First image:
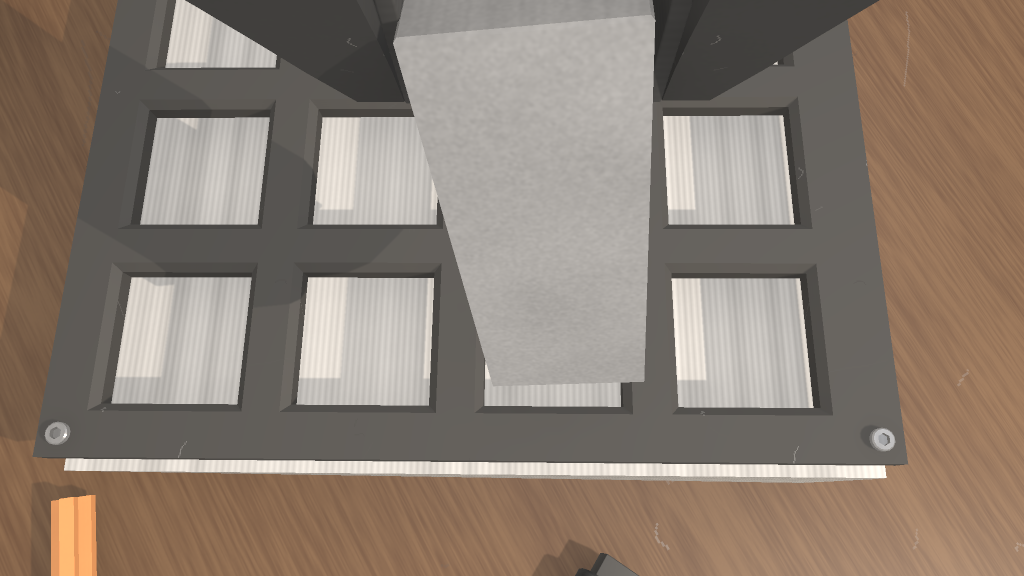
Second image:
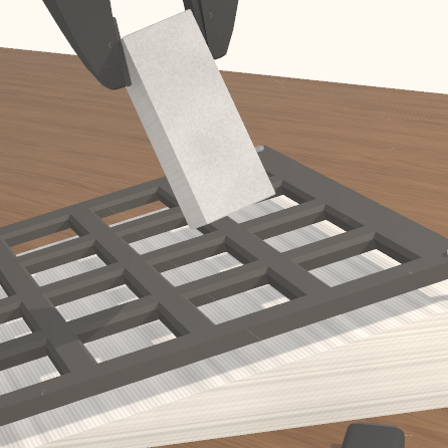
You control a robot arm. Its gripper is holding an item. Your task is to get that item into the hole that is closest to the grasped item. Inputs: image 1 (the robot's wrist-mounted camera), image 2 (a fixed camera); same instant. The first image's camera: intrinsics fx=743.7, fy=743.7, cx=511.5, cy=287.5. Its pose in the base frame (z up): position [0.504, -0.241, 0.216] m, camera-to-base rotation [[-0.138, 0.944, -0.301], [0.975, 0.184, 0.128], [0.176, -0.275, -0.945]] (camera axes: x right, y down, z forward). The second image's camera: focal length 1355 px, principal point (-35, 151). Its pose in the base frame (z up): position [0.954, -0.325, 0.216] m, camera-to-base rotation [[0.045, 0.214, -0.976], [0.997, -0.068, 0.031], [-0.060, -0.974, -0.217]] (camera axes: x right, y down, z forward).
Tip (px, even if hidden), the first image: (567, 322)
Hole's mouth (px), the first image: (552, 336)
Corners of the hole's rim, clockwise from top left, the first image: (485, 270), (619, 270), (624, 405), (482, 404)
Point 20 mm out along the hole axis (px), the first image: (555, 316)
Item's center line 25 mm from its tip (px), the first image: (557, 240)
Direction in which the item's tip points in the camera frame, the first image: [0.12, 0.60, 0.79]
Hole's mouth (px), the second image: (241, 294)
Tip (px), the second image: (232, 212)
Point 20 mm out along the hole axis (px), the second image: (231, 247)
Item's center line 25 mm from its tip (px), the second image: (204, 152)
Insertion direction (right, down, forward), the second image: [0.26, 0.94, 0.24]
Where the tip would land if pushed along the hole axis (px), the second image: (251, 297)
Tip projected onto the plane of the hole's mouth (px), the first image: (560, 357)

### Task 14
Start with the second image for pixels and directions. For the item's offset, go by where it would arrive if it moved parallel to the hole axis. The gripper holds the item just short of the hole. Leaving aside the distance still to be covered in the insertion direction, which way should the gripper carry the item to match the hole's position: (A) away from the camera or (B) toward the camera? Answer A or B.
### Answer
A

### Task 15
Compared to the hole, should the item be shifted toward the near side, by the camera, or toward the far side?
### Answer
Toward the far side, 4 mm.

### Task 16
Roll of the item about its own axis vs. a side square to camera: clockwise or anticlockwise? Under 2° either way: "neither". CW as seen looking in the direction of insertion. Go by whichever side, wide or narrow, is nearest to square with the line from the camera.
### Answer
Anticlockwise

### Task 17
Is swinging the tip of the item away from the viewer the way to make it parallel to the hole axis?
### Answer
Yes

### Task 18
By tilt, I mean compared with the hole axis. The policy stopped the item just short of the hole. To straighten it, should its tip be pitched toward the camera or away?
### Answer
Its tip should be pitched away from the camera.

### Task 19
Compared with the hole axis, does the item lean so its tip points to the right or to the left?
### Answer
Right

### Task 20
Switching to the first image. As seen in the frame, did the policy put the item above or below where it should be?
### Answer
Below

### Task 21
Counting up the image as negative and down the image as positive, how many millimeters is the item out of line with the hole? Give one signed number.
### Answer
+5 mm
